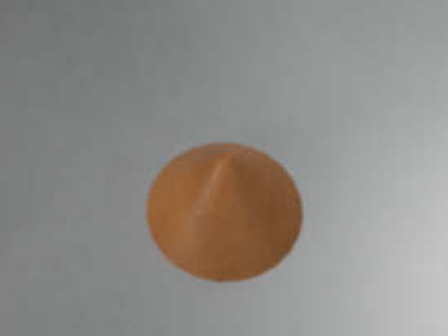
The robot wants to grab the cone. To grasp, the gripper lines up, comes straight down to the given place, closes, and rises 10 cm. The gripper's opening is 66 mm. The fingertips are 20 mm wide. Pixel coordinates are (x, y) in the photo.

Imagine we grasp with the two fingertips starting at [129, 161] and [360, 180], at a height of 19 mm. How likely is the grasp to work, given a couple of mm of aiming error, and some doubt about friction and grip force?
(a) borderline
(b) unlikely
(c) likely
a
